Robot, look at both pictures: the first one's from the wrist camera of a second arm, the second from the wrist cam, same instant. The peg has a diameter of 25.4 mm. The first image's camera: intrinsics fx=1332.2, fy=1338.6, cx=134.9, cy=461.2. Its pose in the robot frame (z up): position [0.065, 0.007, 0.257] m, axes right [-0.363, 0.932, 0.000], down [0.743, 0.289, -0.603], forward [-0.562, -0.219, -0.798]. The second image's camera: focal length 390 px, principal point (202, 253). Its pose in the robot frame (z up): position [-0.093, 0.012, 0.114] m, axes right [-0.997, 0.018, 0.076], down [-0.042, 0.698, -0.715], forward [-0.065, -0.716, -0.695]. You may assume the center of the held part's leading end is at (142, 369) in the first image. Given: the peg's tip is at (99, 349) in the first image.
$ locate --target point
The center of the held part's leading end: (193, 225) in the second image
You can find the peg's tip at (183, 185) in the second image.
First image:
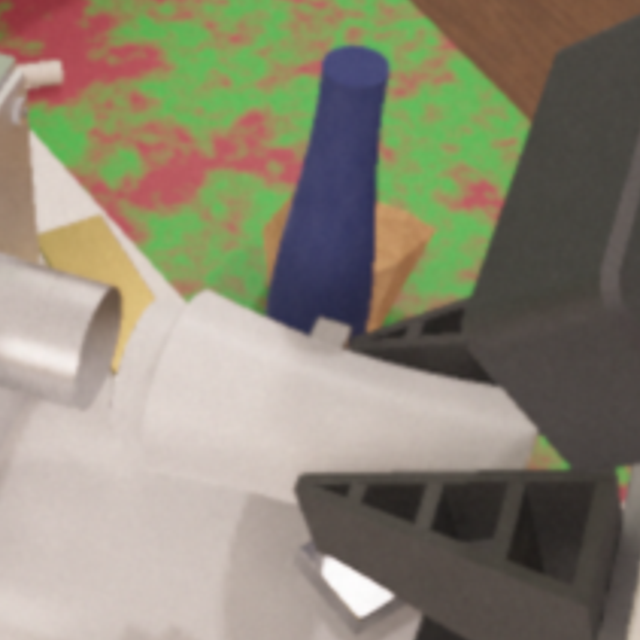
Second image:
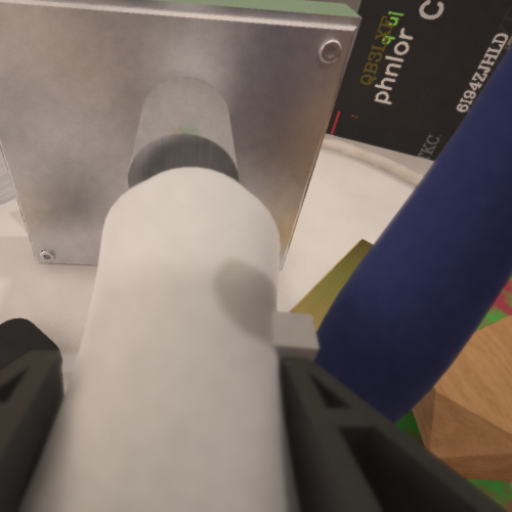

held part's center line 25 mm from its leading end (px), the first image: (260, 407)
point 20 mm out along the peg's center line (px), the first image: (195, 377)
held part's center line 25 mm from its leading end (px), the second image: (184, 312)
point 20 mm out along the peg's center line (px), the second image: (181, 244)
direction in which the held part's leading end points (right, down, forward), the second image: [0.04, -0.67, 0.74]
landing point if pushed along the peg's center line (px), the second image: (193, 203)
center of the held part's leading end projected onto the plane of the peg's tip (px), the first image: (104, 357)

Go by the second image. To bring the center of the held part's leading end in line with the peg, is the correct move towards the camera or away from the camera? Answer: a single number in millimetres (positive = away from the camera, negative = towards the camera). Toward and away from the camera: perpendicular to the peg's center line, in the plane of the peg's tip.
-5.3

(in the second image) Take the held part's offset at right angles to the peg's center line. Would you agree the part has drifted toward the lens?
No

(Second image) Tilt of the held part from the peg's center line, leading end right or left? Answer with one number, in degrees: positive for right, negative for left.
4

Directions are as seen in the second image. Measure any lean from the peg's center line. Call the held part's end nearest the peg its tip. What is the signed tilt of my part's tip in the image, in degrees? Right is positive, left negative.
4°

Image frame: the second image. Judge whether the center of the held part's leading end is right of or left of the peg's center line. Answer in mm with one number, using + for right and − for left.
2.3

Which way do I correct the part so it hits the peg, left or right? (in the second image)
left

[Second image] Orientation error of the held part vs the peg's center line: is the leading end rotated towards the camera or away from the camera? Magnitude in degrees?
2 degrees away
